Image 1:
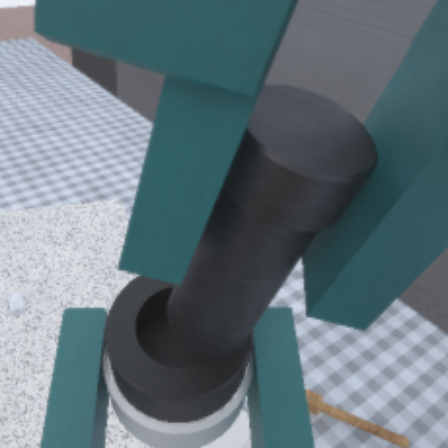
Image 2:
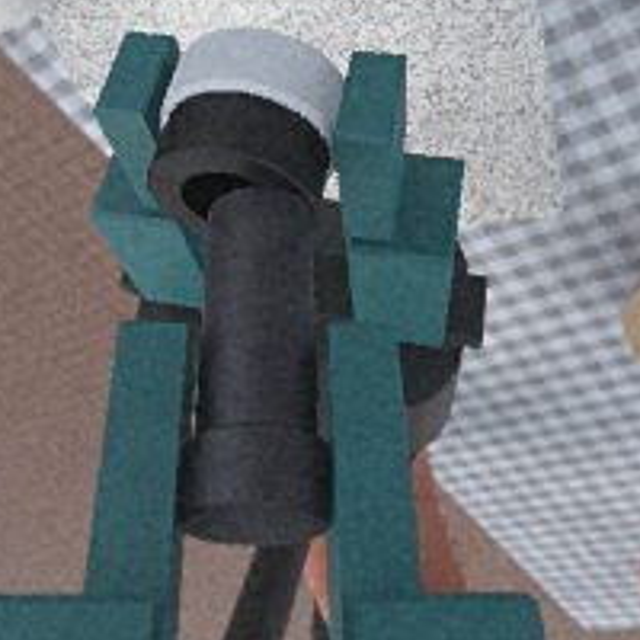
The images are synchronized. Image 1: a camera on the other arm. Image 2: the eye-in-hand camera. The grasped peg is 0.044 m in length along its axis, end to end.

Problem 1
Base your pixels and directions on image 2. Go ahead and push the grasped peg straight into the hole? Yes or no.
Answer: No. Swing the grasped peg's rear end 11° to the left and 6° further from the camera, pivoting on its leading end. Shift the grasped peg 0.48 cm to the left and 0.19 cm further from the camera. Then slide it straight in.
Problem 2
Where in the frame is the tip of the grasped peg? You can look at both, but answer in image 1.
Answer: [208, 316]
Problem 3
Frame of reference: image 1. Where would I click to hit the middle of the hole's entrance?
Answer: [179, 324]
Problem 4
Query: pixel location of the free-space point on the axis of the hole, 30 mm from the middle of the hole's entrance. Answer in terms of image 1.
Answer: [183, 218]
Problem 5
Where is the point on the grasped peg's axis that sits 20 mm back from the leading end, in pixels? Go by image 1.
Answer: [244, 247]
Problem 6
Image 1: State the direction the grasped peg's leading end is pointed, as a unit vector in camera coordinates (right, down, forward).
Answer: [-0.25, 0.69, 0.67]
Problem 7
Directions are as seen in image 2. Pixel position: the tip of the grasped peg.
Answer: [259, 217]
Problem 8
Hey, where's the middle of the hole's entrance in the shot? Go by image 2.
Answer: [231, 203]
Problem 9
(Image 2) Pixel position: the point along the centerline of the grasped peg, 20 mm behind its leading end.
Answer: [258, 340]
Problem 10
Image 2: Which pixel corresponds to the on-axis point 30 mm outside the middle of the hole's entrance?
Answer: [176, 391]
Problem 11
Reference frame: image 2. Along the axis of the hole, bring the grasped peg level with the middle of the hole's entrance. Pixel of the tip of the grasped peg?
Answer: [263, 205]
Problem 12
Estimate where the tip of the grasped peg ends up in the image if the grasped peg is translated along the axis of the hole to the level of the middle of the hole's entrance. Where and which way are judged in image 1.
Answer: [207, 322]
